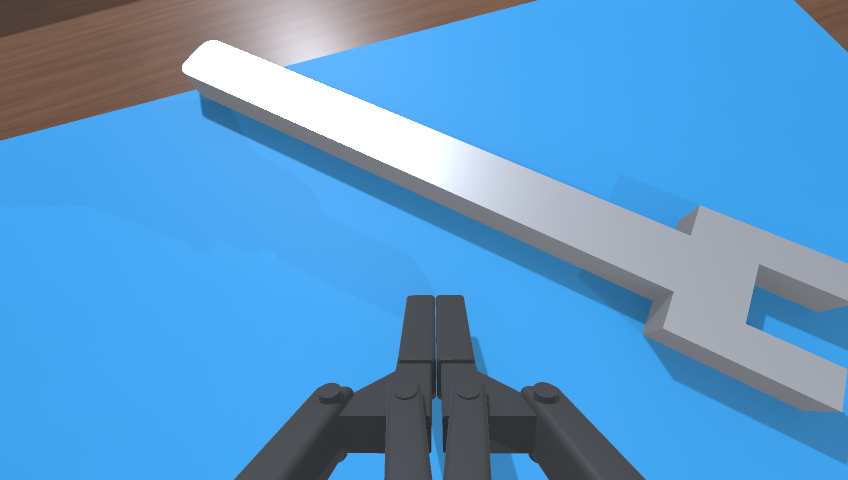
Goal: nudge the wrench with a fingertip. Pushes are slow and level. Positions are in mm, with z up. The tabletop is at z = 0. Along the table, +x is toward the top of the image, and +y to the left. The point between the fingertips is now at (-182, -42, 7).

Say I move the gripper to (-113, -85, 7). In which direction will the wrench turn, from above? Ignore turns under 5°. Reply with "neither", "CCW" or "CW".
CCW
